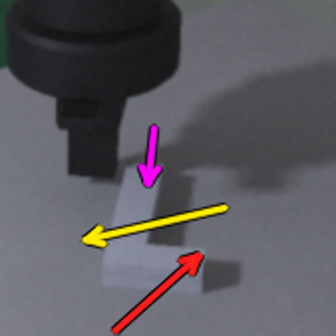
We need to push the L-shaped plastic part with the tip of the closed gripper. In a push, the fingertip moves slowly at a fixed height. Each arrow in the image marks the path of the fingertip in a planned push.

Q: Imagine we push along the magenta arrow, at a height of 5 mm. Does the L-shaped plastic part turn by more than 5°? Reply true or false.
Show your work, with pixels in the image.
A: The push goes from [154, 128] to [148, 183].
In the image, it goes mostly down.
The center of mass is at [142, 232].
The push's line passes through the center of mass.
Pushing down, through the center of mass, slides it with almost no turn.
Answer: false
